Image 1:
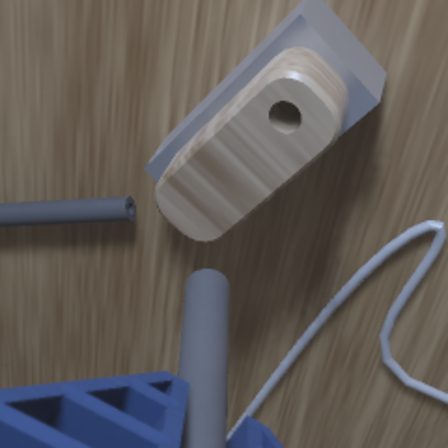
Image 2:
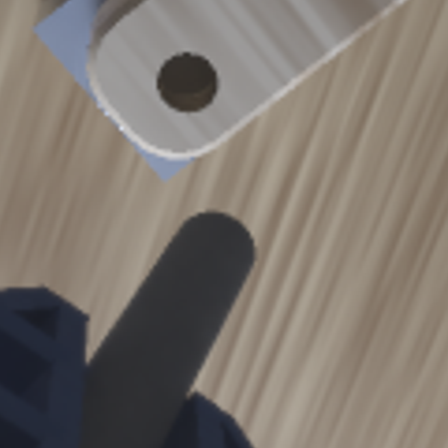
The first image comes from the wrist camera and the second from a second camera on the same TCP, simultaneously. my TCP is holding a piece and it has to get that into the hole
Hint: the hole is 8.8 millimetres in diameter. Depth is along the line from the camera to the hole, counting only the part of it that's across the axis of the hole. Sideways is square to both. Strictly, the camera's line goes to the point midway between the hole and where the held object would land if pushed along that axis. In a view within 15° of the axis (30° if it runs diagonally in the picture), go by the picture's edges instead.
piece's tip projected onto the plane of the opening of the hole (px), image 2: (191, 79)
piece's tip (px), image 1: (207, 287)
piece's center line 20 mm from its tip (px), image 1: (204, 352)
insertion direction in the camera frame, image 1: [0.13, -0.66, 0.74]
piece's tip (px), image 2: (214, 250)
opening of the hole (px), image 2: (187, 83)
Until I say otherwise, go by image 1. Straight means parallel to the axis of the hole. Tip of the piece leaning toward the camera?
No
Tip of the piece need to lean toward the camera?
Yes
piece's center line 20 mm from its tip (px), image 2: (171, 323)
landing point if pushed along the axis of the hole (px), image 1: (283, 119)
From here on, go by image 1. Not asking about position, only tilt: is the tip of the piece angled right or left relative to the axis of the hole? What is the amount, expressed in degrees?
11° left
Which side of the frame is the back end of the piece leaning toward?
Right
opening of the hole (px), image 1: (285, 117)
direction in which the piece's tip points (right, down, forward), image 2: [0.08, -0.35, 0.93]
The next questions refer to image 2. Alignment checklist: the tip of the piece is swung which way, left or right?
right
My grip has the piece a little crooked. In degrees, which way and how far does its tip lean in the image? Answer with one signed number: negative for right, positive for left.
-13°
